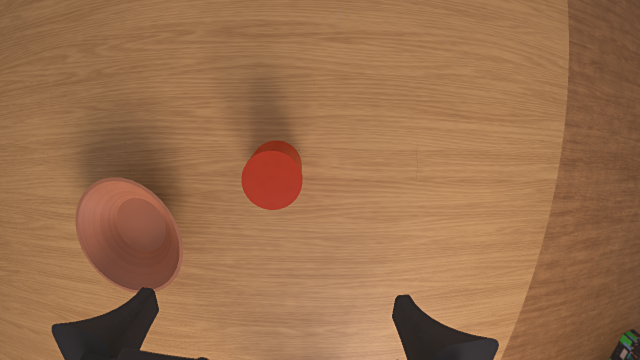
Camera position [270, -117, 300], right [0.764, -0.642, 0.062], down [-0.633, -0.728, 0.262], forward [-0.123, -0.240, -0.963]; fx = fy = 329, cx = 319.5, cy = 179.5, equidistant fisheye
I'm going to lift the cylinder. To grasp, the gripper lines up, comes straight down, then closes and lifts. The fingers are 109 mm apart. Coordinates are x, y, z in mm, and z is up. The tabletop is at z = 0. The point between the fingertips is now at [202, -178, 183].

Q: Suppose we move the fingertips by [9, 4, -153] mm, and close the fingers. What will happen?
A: It's held firmly, and lifts cleanly.

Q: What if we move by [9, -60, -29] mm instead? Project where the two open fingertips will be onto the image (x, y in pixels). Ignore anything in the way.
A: [264, 330] and [444, 322]

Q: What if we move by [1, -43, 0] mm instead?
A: [225, 354] and [437, 348]

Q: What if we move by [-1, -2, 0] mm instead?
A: [158, 304] and [393, 310]

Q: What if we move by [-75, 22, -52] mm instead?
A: [103, 285] and [254, 300]

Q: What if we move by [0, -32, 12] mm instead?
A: [201, 358] and [433, 354]

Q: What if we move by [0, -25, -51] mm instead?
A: [217, 279] and [394, 281]

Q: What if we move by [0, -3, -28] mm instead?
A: [179, 274] and [383, 279]

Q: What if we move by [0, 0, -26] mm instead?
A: [174, 272] and [380, 277]
